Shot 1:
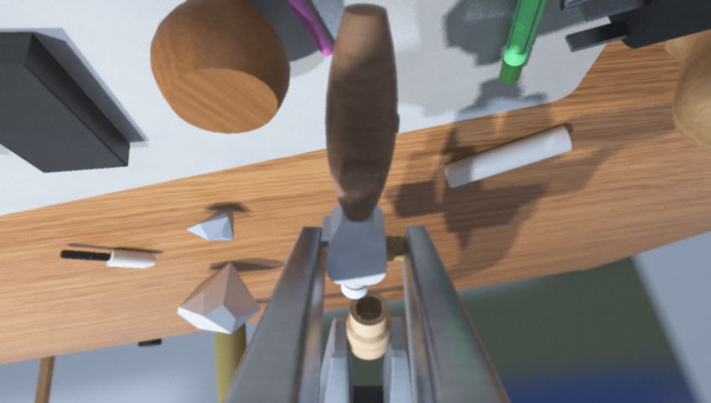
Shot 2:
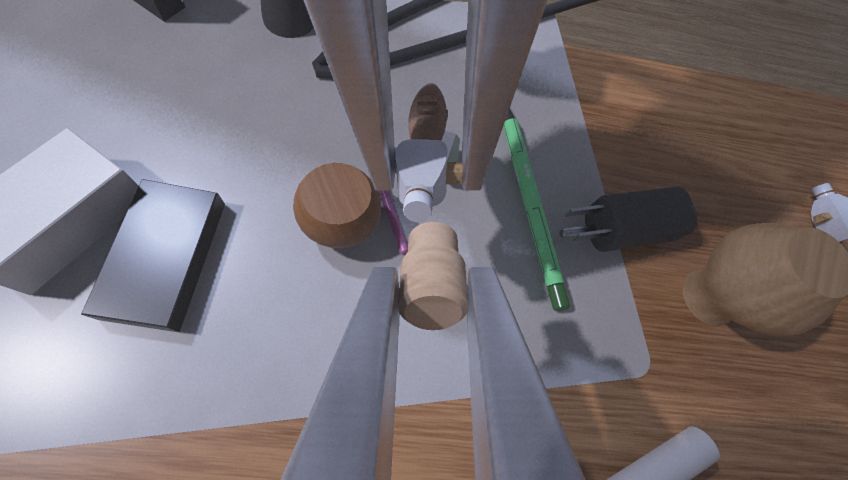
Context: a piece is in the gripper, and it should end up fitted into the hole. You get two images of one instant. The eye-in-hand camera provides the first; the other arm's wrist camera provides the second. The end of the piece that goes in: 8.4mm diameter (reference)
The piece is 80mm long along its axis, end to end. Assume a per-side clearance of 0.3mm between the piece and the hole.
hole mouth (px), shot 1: (369, 307)
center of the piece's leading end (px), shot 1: (354, 287)
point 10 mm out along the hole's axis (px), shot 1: (369, 291)
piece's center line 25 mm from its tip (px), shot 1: (356, 234)
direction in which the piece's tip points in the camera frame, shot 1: [-0.04, 0.72, 0.69]
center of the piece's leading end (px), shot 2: (417, 211)
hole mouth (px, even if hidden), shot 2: (433, 240)
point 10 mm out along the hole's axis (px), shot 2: (433, 216)
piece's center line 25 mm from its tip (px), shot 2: (422, 163)
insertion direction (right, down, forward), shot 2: [0.00, 0.70, -0.72]
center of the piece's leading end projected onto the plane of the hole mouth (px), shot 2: (416, 240)
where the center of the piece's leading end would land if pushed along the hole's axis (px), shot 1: (355, 307)
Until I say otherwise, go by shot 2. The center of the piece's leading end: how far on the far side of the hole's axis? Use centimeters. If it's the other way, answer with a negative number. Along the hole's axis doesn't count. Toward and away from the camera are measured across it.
+0.03
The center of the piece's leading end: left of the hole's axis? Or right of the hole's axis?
left
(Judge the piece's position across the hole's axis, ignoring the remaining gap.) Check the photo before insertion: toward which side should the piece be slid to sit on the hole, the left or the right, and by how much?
The right, 4.5 mm
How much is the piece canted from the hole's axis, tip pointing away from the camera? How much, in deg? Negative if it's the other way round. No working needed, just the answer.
0
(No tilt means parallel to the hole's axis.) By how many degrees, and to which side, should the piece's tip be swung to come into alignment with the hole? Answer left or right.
3 degrees, right
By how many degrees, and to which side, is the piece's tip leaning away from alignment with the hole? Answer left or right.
3 degrees, left
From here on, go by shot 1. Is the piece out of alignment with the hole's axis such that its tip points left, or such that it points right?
left
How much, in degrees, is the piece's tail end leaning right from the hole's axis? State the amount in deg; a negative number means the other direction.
+3
